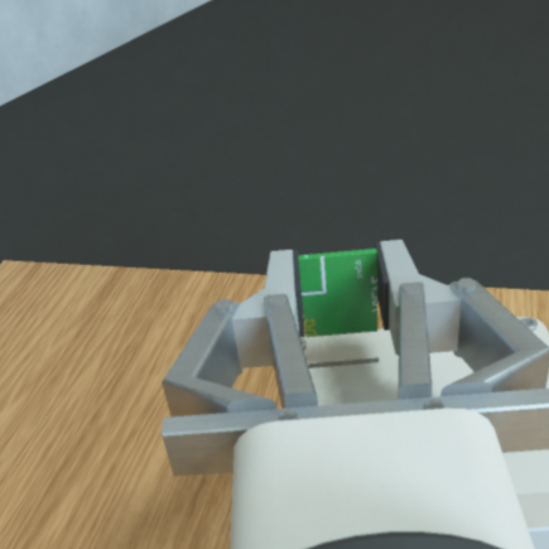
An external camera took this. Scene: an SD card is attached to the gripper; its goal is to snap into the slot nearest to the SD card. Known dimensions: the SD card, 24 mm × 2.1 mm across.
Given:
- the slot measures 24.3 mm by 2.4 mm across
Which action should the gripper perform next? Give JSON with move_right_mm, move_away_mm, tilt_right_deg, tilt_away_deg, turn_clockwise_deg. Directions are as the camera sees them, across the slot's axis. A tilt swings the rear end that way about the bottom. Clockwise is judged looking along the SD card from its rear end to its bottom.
{"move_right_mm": 0.0, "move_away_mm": 0.0, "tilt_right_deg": -1, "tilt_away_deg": 0, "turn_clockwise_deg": 0}
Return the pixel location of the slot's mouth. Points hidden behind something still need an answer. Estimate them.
[343, 362]
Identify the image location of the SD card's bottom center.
[341, 332]
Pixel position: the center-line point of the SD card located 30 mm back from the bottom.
[337, 259]
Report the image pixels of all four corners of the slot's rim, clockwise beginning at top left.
[308, 363], [378, 357], [379, 361], [308, 367]
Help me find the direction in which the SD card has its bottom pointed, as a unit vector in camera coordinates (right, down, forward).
[0.11, 0.78, 0.61]
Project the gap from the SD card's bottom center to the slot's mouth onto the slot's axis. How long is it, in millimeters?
13.6 mm
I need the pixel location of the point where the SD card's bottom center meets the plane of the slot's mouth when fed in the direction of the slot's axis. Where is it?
[343, 362]
